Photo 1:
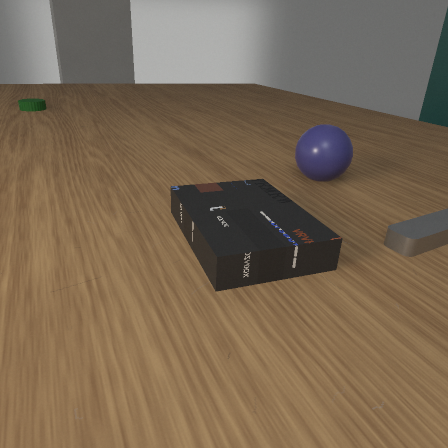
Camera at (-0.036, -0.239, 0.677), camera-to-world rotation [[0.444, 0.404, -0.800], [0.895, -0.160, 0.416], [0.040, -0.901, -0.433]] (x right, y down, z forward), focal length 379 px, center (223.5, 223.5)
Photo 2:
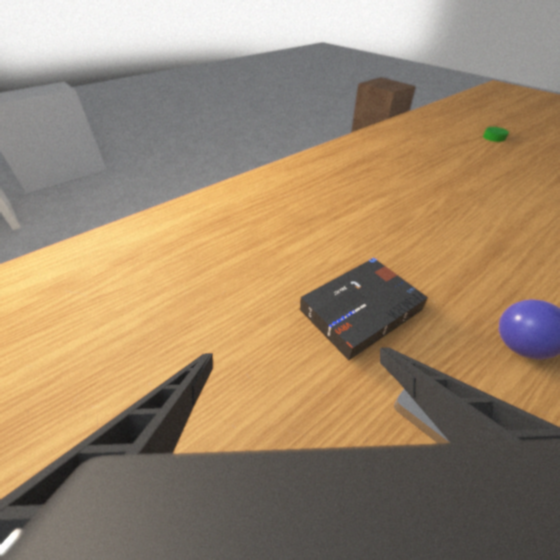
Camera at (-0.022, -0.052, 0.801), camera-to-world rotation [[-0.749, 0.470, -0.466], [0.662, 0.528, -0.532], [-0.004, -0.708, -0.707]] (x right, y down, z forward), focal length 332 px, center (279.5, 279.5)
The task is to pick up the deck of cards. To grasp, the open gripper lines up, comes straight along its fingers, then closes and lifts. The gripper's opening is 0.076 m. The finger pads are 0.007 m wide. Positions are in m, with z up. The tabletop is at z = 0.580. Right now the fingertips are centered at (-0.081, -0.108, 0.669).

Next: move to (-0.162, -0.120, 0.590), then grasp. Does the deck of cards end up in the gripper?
No

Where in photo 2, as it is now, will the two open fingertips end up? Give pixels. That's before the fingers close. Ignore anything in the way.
(310, 344) and (409, 341)

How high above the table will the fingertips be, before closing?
0.010 m
